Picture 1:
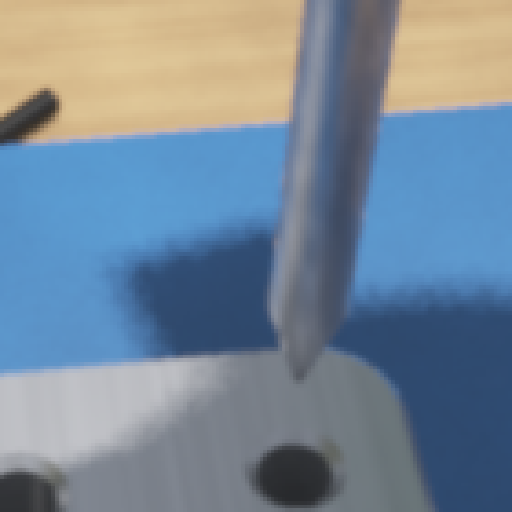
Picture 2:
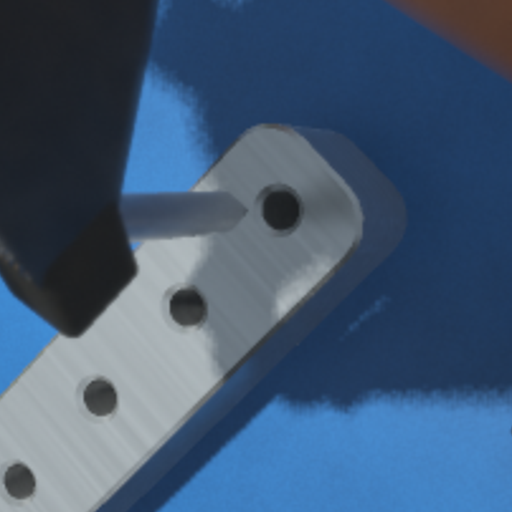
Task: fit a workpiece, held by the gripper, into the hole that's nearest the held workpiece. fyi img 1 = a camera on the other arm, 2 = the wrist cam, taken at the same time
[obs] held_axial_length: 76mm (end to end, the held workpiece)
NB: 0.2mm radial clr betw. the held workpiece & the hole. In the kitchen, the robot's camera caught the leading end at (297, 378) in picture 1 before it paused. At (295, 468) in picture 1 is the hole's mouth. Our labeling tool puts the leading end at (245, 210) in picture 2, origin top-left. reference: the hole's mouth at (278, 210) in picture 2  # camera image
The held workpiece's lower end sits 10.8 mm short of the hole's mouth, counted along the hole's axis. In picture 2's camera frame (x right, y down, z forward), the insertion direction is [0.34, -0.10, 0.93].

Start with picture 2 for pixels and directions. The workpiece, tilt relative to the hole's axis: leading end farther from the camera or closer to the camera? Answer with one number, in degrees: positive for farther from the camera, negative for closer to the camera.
0
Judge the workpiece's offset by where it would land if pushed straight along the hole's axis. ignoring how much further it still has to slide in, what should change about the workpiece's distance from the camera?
make it closer
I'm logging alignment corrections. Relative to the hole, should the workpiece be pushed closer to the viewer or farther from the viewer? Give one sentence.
It should be pushed closer to the viewer.
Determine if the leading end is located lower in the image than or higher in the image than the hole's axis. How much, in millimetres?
Higher, 0.3 mm
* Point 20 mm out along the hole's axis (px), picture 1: (319, 310)
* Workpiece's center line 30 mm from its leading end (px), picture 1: (338, 91)
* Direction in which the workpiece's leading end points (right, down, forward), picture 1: [0.01, 0.60, 0.80]
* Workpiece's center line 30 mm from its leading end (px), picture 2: (151, 216)
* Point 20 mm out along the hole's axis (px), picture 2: (227, 213)
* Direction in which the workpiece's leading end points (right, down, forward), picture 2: [0.34, -0.10, 0.93]
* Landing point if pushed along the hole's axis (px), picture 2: (271, 208)
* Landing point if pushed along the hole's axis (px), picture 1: (286, 459)
